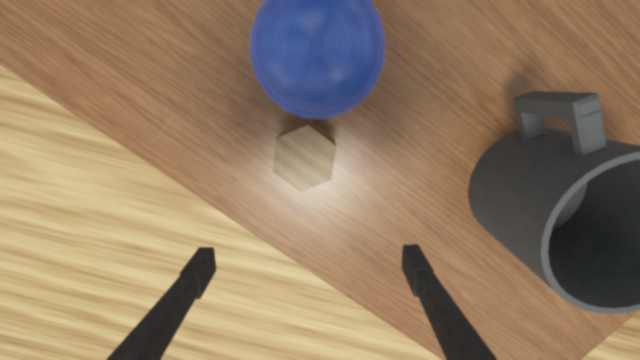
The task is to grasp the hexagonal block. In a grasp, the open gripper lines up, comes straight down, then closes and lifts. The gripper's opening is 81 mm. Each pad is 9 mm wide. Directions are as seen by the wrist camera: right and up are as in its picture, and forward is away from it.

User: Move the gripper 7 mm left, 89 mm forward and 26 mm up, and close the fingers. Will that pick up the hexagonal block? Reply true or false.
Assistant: false

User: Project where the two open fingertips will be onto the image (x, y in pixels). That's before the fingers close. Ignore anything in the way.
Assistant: (245, 192) and (360, 191)

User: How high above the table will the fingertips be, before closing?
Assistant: 11 mm

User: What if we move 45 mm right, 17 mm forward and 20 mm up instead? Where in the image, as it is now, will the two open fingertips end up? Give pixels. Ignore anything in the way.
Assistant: (318, 209) and (485, 207)

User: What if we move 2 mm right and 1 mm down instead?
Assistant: (220, 262) and (406, 259)

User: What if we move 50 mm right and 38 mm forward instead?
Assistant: (328, 242) and (476, 240)

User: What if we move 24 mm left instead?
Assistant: (160, 258) and (346, 256)

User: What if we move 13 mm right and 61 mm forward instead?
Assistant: (267, 235) and (398, 234)

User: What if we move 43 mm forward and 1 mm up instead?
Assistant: (239, 239) and (382, 237)

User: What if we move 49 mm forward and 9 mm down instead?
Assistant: (241, 254) and (381, 252)

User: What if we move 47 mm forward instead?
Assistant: (241, 239) and (381, 238)
